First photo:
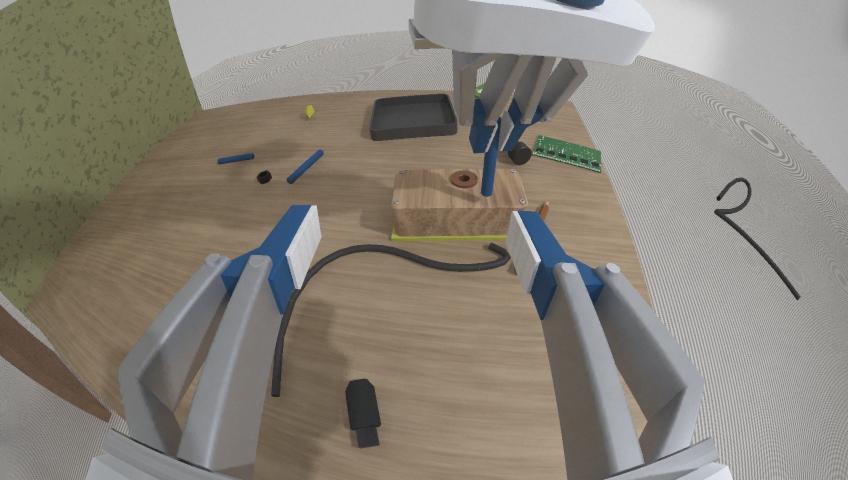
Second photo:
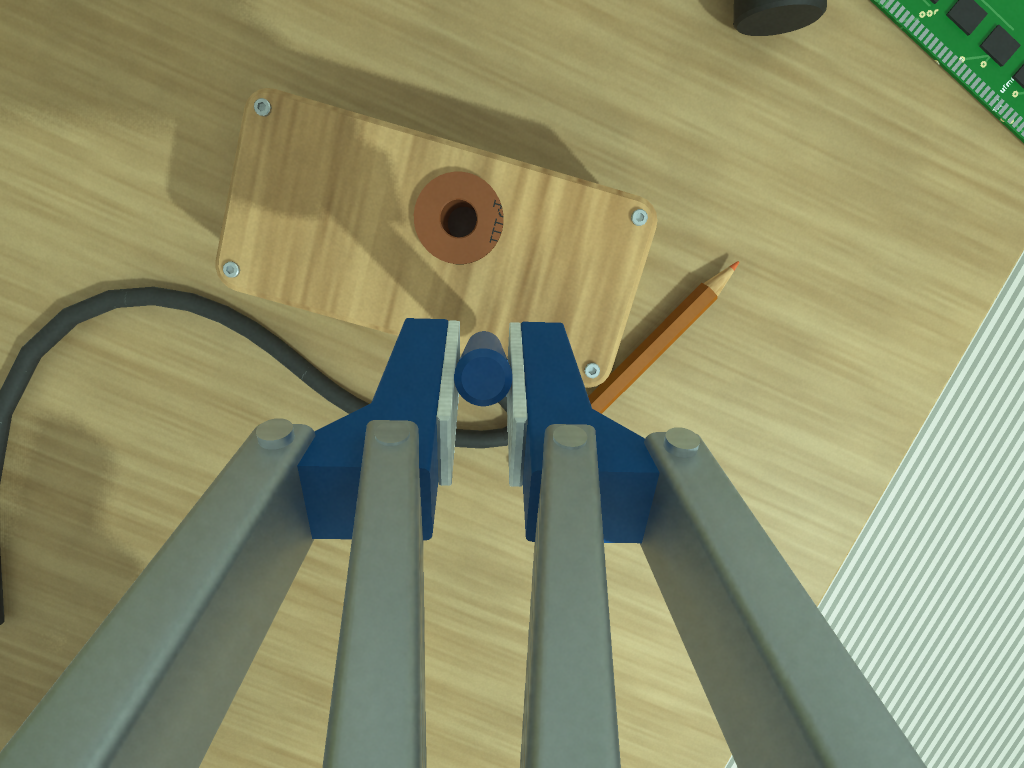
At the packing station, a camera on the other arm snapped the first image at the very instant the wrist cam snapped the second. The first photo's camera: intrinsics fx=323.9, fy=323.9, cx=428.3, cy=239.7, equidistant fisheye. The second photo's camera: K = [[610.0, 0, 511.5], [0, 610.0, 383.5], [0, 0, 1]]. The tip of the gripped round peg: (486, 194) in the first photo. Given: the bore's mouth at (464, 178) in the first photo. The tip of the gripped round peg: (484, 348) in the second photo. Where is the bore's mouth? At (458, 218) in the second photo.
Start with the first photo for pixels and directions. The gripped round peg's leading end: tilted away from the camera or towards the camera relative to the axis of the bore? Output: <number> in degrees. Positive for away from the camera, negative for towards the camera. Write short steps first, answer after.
If it were straight, the gripped round peg would be seen about 52° from end-on
It's seen about 56° from end-on
Its back end leans 56 - 52 = 4° away from the camera, so its leading end points towards the camera
=> -4
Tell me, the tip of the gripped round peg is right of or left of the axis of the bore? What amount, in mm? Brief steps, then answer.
Leading end at (486, 194), bore at (464, 178)
Gap along the axis ≈ 6.1 mm
Pushed straight in, it lands at (485, 200)
Its miss has a component of 22.9 px right
Scale that way ≈ 1.22 px/mm
Offset = 22.9 / 1.22 = 18.8 mm
=> Right, 18.8 mm
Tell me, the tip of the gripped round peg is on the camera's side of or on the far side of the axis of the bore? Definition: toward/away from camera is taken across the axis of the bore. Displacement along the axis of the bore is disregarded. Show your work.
Leading end at (486, 194), bore at (464, 178)
Gap along the axis ≈ 6.1 mm
Pushed straight in, it lands at (485, 200)
Its miss has a component of 20.9 px towards the camera
Scale that way ≈ 0.74 px/mm
Offset = 20.9 / 0.74 = 28.2 mm
=> Camera's side
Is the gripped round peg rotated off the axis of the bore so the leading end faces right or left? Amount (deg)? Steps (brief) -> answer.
Leading end at (486, 194)
30 mm back along its center line: (490, 160)
If it were straight, that would be at (489, 161)
The difference has a component of 1.0 px right
At about 1.39 px/mm, that's 1.0 / 1.39 = 0.7 mm
Its back end leans asin(0.7 / 30) = 1° that way, so its leading end points left
=> Left, 1°
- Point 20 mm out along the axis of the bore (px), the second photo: (450, 210)
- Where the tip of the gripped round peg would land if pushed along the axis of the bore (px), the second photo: (485, 345)
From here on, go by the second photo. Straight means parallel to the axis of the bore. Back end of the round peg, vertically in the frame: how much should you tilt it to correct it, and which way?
3°, down
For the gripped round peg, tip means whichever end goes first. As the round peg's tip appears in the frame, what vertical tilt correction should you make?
Tip tilted up
